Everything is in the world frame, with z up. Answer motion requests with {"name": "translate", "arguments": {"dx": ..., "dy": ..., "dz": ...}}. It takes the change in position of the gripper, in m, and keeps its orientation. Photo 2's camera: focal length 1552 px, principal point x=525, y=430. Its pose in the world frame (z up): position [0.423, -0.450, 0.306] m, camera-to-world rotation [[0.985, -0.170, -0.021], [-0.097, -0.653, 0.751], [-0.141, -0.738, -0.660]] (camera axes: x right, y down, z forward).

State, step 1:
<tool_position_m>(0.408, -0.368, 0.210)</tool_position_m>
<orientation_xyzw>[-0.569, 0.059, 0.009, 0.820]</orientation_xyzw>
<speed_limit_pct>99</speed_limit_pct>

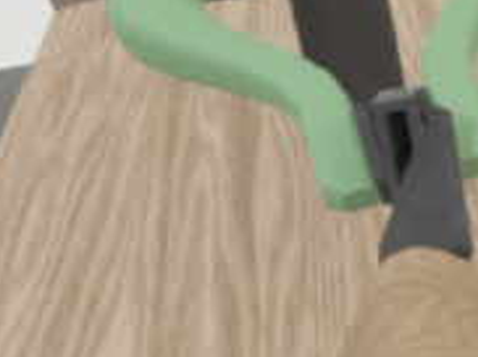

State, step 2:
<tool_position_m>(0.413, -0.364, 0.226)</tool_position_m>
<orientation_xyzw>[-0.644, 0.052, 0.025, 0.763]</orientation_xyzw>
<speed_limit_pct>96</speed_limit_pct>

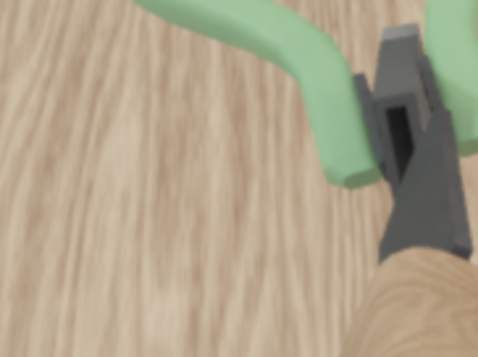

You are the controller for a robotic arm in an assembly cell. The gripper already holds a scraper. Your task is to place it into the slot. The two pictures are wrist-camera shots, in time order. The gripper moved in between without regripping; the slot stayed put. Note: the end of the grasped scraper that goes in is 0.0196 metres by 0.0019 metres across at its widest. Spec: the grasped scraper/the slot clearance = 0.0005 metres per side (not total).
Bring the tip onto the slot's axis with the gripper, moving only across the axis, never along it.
{"name": "translate", "arguments": {"dx": -0.001, "dy": -0.001, "dz": -0.003}}

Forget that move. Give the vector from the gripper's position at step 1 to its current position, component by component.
(0.005, 0.004, 0.016)

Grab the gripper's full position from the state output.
(0.413, -0.364, 0.226)
